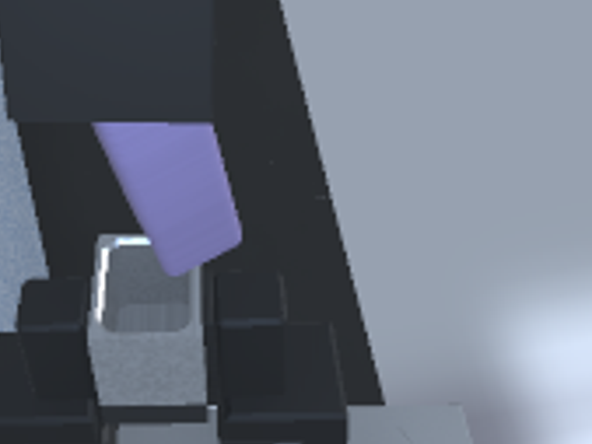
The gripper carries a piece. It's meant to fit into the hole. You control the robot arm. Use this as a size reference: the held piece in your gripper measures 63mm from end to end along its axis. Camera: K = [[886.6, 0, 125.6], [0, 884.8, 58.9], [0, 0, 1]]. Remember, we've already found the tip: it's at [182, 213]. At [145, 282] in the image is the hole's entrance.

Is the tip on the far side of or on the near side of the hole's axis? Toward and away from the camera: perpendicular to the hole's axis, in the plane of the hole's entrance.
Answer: Near side
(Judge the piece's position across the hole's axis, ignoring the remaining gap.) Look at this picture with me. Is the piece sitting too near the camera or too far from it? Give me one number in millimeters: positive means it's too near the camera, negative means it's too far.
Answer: +6 mm
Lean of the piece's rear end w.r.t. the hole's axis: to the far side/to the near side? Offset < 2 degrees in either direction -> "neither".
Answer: Near side
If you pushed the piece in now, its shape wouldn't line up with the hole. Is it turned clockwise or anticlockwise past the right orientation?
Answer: It's turned anticlockwise past it.
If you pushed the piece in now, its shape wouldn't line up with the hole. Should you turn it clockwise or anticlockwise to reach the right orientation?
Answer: Turn it clockwise.
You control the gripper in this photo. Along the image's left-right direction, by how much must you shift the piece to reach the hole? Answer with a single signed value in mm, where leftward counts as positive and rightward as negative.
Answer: +8 mm
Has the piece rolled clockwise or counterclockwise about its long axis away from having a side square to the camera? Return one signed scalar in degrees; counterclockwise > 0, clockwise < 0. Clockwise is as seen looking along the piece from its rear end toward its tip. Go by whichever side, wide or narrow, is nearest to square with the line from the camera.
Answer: 7
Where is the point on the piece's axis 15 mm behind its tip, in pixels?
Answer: [165, 169]
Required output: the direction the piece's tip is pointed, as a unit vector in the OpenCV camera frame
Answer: [0.22, 0.59, 0.78]
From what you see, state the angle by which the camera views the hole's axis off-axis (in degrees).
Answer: 41
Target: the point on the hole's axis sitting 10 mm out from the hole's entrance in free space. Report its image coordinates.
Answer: [140, 245]
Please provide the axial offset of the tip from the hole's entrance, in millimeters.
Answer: 22
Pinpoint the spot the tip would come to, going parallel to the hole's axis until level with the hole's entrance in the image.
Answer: [190, 301]
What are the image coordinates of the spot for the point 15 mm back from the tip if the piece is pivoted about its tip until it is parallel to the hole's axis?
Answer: [175, 145]
